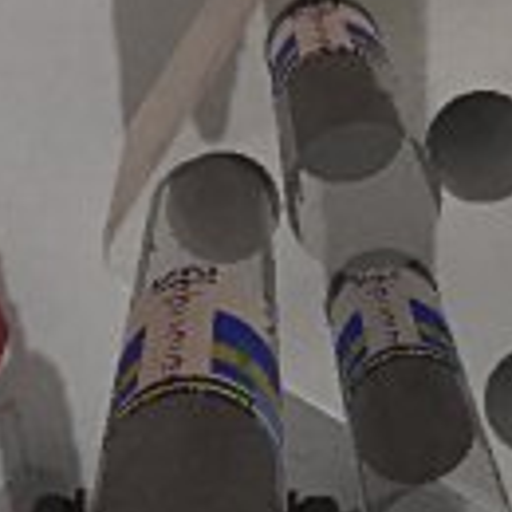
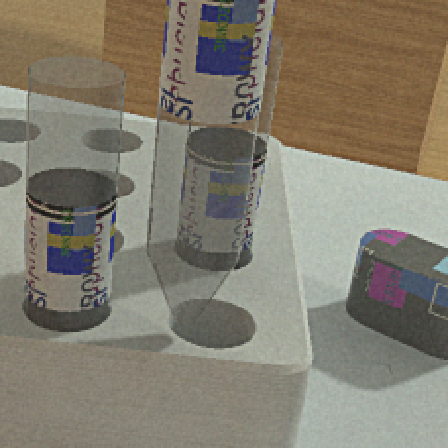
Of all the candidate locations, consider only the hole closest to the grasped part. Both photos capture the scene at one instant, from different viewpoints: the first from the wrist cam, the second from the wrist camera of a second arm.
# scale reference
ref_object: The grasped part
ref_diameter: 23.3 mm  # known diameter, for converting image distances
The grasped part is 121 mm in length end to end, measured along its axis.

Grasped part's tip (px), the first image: [214, 170]
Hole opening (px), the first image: [223, 207]
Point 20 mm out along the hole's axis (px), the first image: [223, 257]
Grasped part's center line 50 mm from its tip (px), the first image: [204, 304]
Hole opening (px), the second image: [211, 322]
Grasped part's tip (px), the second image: [184, 319]
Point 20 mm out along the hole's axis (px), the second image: [220, 258]
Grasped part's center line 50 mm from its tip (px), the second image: [204, 145]
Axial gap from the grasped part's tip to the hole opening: 4.5 mm
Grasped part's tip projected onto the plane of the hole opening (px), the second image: [183, 333]
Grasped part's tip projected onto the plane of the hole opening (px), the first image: [214, 160]
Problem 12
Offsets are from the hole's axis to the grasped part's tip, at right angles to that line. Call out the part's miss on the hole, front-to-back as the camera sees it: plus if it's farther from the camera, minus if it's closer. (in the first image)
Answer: -10.1 mm
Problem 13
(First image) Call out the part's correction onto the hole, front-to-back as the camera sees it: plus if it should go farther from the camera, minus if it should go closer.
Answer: +10.1 mm
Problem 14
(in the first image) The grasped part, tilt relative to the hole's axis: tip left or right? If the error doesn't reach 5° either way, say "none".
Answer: none
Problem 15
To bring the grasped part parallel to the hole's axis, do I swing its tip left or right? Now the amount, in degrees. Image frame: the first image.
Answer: Left, 1°
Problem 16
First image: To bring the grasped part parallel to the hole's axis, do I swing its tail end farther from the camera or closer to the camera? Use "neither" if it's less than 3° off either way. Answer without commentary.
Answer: neither
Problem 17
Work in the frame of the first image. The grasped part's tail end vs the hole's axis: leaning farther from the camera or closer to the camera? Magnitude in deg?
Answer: Closer, 1°
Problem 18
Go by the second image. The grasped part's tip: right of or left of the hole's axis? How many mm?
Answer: Left, 7.2 mm
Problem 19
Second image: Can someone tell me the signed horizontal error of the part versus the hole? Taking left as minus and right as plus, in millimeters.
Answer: -7.2 mm
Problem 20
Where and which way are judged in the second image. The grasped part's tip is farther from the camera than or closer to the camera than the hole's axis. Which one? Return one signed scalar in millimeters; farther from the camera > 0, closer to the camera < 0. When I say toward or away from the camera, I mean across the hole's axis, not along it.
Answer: -7.3
